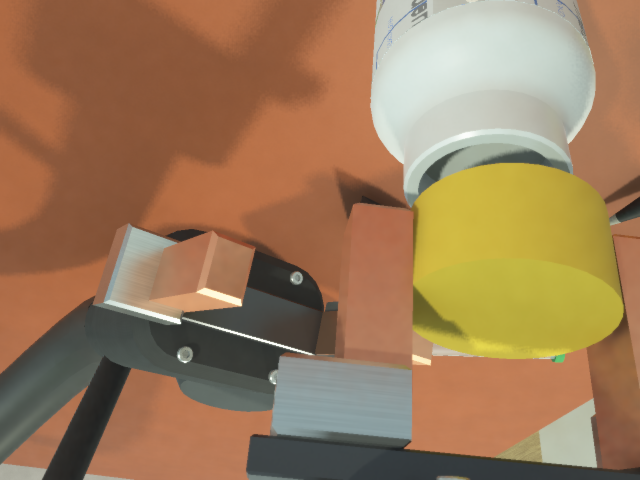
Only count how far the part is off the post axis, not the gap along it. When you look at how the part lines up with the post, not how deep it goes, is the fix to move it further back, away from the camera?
No

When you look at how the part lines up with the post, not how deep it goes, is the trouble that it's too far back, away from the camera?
Yes

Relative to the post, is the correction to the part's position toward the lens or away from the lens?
Toward the lens

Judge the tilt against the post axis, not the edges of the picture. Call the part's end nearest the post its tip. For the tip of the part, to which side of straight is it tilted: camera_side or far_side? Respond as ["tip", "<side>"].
["tip", "far_side"]

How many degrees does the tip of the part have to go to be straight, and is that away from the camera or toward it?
2°, toward the camera

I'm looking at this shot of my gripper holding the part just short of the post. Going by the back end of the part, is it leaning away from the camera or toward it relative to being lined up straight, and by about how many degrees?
Toward the camera, 2°

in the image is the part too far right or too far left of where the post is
too far right

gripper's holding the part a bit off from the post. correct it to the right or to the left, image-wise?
to the left

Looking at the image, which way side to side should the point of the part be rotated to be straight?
Left
